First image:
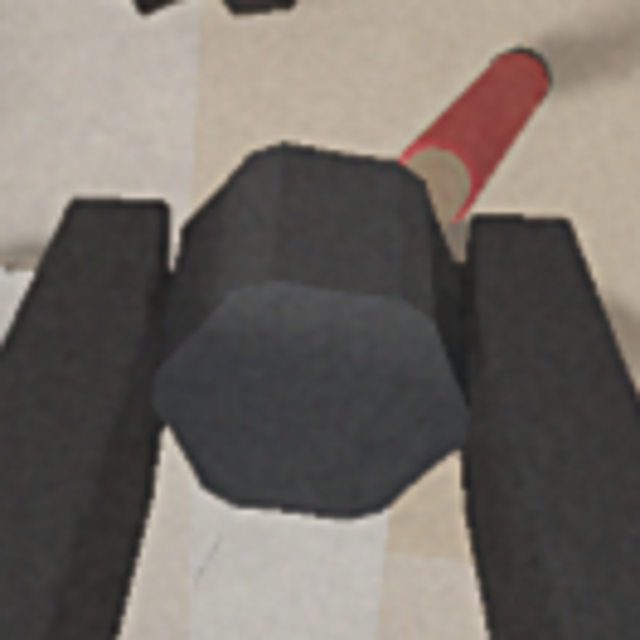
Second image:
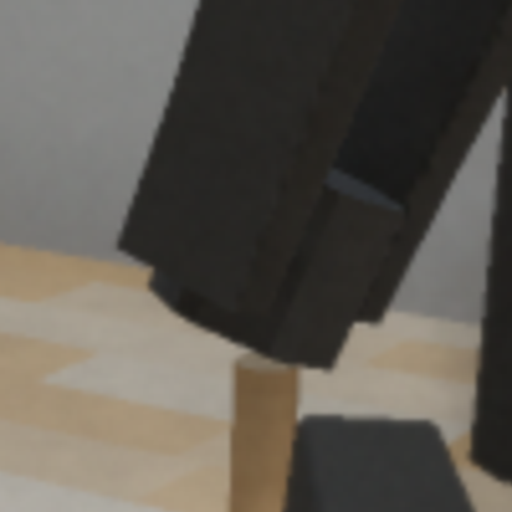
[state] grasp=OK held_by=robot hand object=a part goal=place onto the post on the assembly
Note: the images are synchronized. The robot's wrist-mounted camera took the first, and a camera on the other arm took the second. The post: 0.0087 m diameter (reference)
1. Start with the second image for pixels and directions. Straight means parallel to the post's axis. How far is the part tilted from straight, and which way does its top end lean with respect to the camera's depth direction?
4.5 degrees, top end away from the camera
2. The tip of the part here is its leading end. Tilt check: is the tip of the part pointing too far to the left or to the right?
left
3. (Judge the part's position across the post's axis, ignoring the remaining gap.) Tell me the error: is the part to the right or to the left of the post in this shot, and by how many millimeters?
To the left, 3.7 millimeters
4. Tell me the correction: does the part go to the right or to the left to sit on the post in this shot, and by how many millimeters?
To the right, 3.7 millimeters
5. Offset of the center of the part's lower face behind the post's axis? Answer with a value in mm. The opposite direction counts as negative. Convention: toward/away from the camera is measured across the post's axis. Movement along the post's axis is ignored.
-1.8
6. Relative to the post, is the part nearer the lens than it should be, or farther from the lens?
Nearer
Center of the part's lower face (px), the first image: [317, 259]
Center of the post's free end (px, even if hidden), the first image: [361, 273]
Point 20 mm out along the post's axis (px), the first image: [308, 340]
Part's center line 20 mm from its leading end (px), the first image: [312, 394]
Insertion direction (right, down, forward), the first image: [0.16, -0.38, 0.91]
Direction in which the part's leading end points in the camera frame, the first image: [-0.06, -0.65, 0.76]
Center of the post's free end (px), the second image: [267, 361]
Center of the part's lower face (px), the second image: [240, 327]
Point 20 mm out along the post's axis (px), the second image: [274, 208]
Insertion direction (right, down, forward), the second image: [-0.03, 0.90, 0.44]
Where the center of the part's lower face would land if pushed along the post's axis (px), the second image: [239, 364]
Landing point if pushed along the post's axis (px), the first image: [330, 245]
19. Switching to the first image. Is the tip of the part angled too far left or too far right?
Too far left
